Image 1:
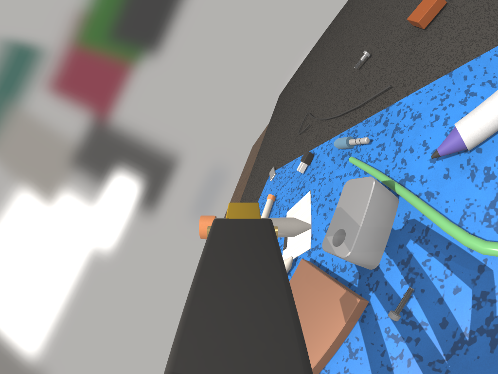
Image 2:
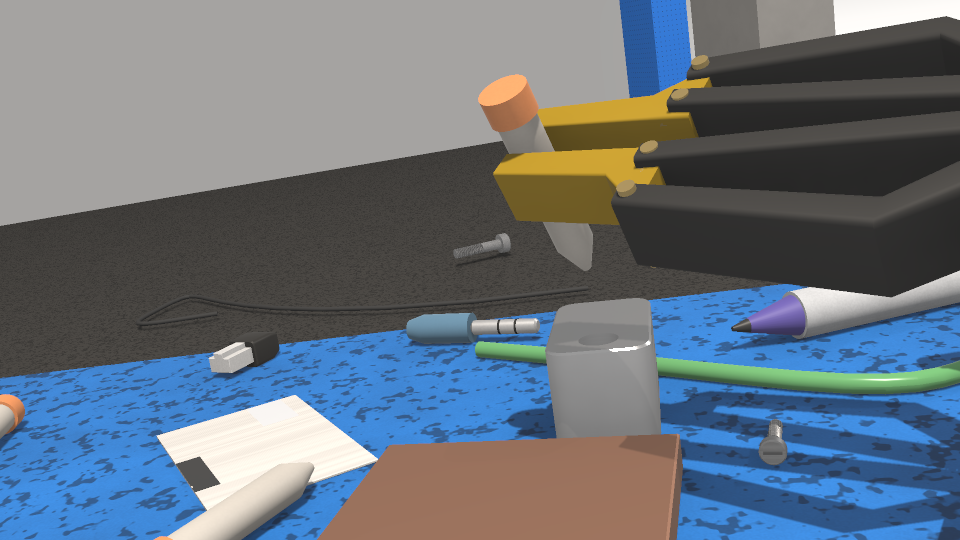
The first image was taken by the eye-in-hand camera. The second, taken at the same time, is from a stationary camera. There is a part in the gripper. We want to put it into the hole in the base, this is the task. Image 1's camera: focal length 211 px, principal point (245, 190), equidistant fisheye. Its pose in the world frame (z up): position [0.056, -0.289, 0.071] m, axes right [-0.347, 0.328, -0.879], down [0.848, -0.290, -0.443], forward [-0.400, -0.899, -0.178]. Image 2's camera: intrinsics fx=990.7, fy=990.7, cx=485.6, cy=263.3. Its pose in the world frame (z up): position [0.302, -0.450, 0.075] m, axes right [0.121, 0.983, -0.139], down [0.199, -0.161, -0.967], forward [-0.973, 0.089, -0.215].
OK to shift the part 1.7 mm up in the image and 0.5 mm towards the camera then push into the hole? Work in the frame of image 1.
Not yet. Swing the part's back end 26.7° up in the image and 10.5° towards the camera, pivoting on its tip. Then make that move, and slide it straight in.
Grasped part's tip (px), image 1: (310, 226)
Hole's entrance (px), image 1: (338, 237)
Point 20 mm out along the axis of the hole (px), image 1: (316, 226)
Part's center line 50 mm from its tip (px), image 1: (227, 227)
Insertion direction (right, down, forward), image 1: [0.88, 0.44, 0.18]
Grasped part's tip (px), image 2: (586, 267)
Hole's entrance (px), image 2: (598, 339)
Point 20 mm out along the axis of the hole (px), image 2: (590, 277)
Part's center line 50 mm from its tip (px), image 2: (524, 136)
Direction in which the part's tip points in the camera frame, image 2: [0.40, 0.73, 0.56]
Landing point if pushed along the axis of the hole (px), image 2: (595, 340)
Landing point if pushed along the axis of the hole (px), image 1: (337, 239)
